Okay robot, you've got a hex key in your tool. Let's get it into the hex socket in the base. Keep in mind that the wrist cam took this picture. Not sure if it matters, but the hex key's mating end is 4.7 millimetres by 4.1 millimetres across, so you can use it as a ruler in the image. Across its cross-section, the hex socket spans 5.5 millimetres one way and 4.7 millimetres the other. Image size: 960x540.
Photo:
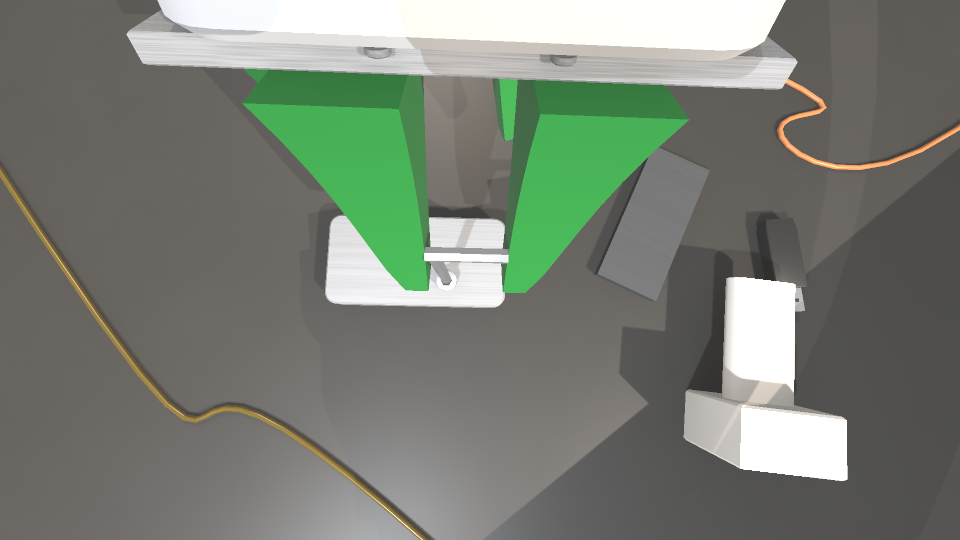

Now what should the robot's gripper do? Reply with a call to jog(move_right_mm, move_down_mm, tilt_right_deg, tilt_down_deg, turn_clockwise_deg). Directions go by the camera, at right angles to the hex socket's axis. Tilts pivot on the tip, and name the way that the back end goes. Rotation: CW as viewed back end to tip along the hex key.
jog(-0.2, 0.0, 0, 0, 0)
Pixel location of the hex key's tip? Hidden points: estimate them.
(446, 279)
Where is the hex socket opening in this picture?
(446, 280)
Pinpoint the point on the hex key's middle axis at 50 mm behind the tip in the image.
(436, 261)
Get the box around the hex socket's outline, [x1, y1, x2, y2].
[440, 275, 451, 285]
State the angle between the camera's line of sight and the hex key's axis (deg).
8°
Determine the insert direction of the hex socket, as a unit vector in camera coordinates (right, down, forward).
[-0.02, 0.14, 0.99]
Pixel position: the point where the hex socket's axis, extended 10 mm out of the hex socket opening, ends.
(444, 277)
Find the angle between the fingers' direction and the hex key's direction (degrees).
33°
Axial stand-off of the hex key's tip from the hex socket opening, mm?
Unclear from nearly end-on: about 0 to 15 mm. A look from the side would help.
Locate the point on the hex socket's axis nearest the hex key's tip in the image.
(445, 279)
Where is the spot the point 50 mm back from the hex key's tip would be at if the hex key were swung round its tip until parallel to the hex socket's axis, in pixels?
(437, 261)
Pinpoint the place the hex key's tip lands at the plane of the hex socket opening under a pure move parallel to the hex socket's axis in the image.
(446, 280)
